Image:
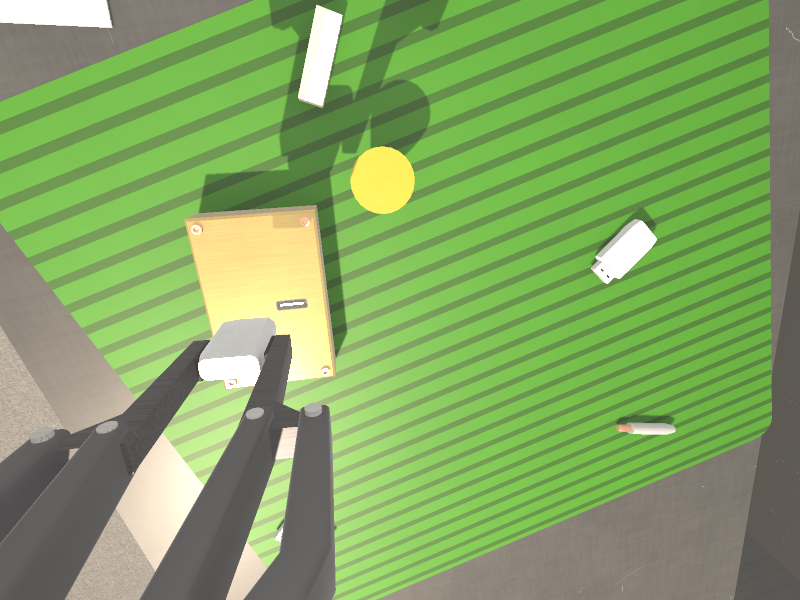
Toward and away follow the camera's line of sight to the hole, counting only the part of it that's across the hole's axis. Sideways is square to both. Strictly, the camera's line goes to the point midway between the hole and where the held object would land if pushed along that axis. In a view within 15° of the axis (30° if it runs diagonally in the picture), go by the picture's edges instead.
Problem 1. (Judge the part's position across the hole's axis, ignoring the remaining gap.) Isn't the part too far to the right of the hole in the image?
No
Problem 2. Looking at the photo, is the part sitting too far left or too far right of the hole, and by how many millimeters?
Too far left, 14.3 mm
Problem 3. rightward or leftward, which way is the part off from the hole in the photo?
leftward
